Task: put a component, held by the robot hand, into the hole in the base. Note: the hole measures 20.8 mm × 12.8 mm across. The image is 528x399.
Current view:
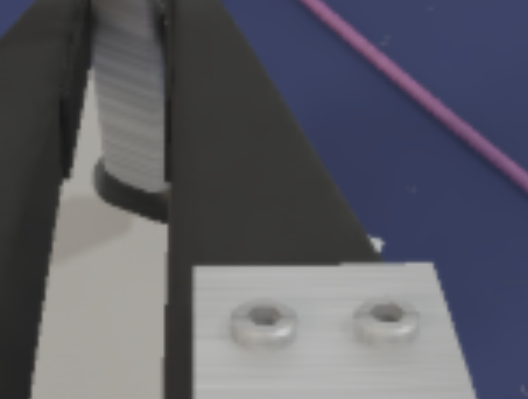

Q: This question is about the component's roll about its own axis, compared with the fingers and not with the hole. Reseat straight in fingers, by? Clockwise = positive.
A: -22.0°

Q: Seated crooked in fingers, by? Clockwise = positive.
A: +22.0°

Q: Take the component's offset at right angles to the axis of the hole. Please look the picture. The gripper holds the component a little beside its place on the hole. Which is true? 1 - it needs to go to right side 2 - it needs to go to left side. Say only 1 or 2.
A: 1

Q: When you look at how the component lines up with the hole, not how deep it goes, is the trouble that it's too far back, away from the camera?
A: No

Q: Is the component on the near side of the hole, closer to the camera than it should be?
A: Yes

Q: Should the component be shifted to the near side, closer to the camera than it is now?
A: No
